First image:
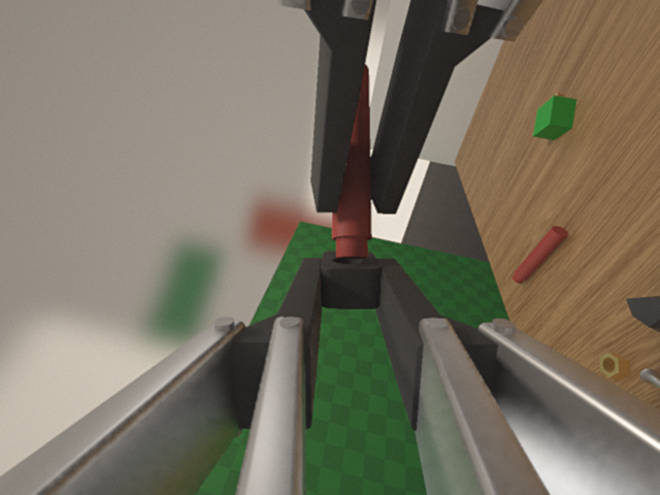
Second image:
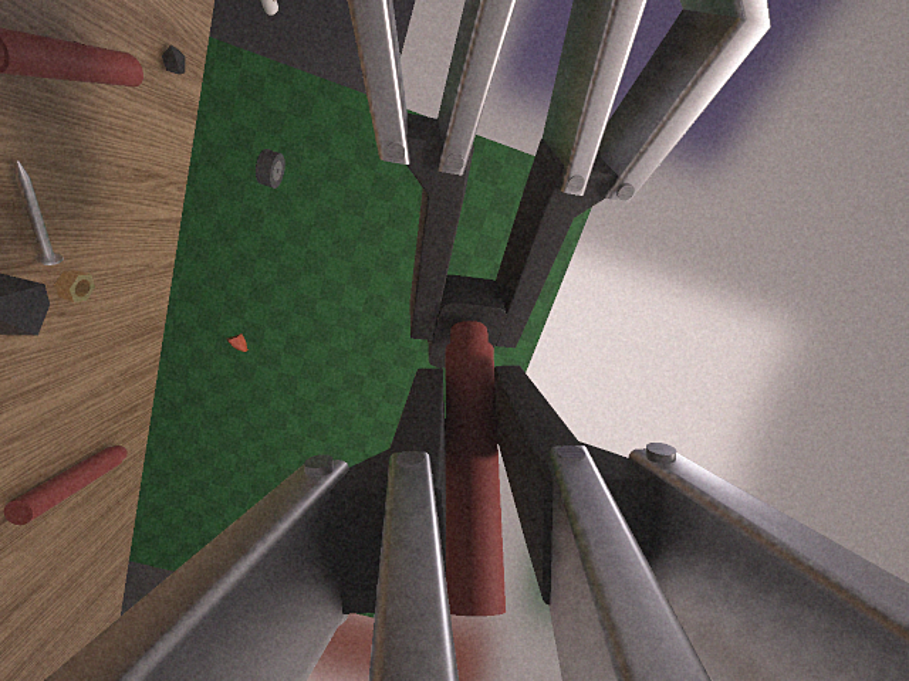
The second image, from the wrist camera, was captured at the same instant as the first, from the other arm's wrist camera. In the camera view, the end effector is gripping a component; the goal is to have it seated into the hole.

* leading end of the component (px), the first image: [352, 257]
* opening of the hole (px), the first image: [348, 260]
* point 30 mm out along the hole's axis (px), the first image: [349, 187]
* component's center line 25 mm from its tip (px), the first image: [351, 197]
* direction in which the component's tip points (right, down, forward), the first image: [-0.01, 0.99, -0.15]
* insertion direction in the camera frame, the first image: [0.00, 0.98, 0.18]
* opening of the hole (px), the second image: [468, 335]
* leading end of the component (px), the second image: [468, 329]
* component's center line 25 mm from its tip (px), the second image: [470, 398]
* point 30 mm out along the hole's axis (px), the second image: [477, 403]
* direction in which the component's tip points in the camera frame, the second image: [0.00, -0.90, 0.45]
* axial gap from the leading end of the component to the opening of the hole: 2.1 mm
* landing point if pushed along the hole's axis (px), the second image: [468, 325]
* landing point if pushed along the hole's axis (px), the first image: [352, 262]

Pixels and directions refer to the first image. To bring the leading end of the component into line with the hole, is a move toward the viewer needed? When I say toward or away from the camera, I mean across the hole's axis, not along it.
no

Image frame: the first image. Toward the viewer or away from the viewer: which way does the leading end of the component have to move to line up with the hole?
away

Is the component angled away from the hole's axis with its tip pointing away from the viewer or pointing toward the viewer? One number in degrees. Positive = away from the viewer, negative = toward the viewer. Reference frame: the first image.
-19

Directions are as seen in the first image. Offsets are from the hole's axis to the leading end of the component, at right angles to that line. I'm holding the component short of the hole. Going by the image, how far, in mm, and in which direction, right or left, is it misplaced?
1.4 mm, right

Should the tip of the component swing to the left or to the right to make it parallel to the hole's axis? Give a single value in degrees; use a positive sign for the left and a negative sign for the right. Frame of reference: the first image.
1

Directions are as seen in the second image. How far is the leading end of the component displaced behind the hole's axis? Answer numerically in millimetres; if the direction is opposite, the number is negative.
-5.2
